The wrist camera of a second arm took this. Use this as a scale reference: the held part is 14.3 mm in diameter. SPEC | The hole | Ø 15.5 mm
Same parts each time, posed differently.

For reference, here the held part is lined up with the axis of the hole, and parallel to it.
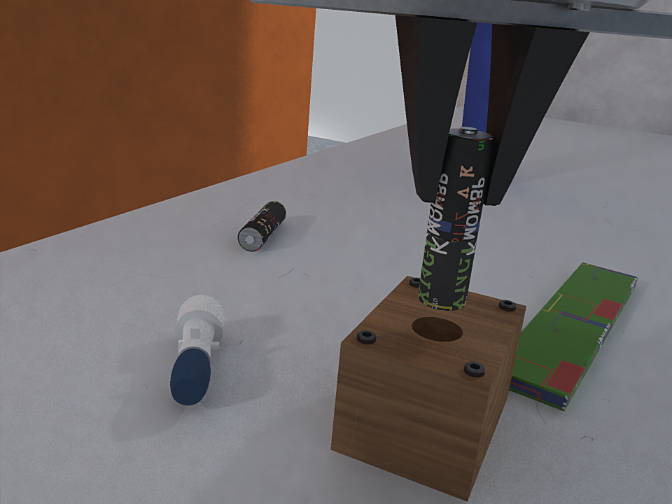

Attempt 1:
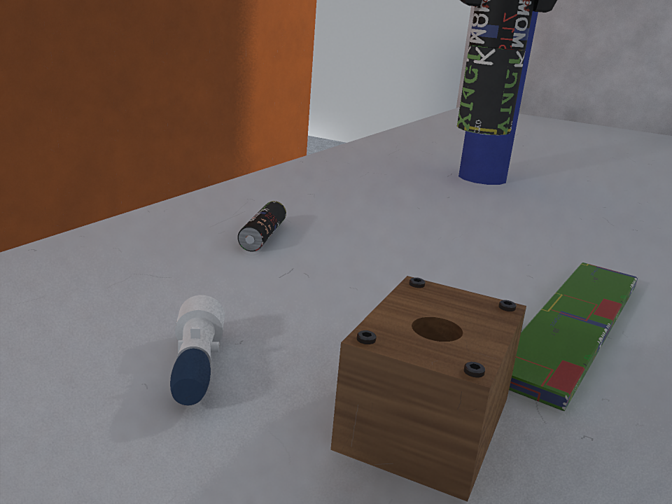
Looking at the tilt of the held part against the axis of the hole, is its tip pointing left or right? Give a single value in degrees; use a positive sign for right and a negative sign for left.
0

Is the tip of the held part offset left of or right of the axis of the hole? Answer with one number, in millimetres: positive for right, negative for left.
3.9

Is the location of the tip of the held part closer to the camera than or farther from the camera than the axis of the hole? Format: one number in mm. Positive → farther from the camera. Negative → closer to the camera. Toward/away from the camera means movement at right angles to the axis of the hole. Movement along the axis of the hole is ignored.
1.5

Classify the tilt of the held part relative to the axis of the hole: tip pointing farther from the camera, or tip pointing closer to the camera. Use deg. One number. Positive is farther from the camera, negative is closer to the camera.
0
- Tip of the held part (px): (483, 130)
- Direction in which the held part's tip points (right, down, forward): [-0.08, 0.93, 0.36]
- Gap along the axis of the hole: 60.4 mm

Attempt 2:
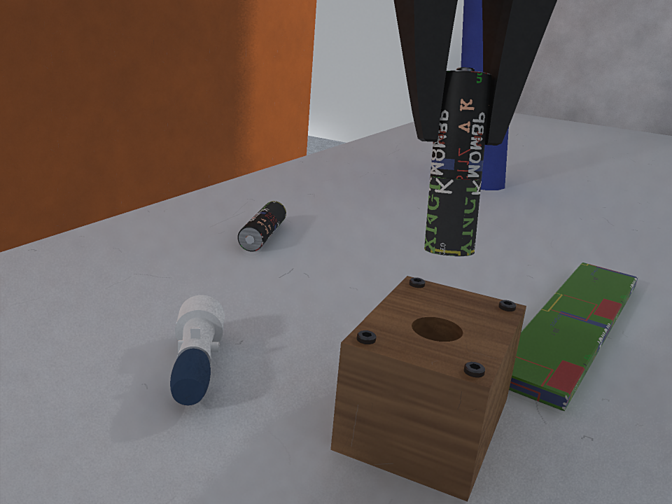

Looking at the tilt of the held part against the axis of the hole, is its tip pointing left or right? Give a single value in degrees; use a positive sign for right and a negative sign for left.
4

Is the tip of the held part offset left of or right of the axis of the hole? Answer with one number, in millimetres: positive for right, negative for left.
0.0

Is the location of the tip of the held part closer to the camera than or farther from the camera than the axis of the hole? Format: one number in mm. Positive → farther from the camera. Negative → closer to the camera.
-0.1

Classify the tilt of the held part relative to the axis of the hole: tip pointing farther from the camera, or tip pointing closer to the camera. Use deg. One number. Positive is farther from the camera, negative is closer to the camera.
-10
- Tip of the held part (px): (449, 252)
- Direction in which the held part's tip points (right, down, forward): [-0.06, 0.98, 0.17]
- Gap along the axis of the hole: 25.0 mm
